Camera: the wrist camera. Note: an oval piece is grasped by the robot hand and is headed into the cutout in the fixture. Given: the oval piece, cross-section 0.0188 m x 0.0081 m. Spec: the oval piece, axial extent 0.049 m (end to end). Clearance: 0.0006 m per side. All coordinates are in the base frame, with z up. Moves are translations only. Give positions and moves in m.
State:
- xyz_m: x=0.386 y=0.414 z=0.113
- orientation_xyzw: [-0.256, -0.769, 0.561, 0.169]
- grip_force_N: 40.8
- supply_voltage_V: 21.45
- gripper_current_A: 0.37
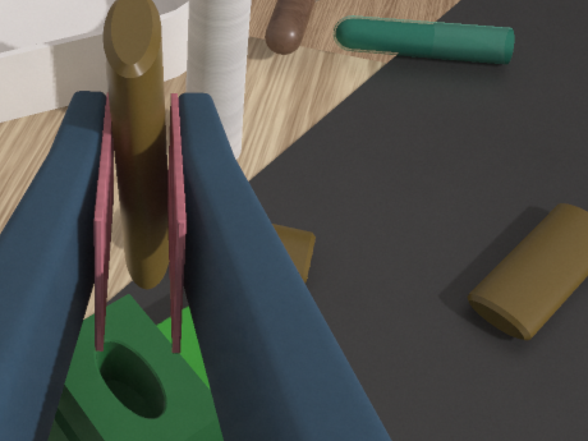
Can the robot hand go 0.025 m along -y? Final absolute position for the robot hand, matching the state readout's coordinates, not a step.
x=0.386 y=0.389 z=0.113
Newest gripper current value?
0.37 A
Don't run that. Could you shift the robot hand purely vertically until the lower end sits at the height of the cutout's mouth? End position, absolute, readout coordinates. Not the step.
x=0.386 y=0.414 z=0.075
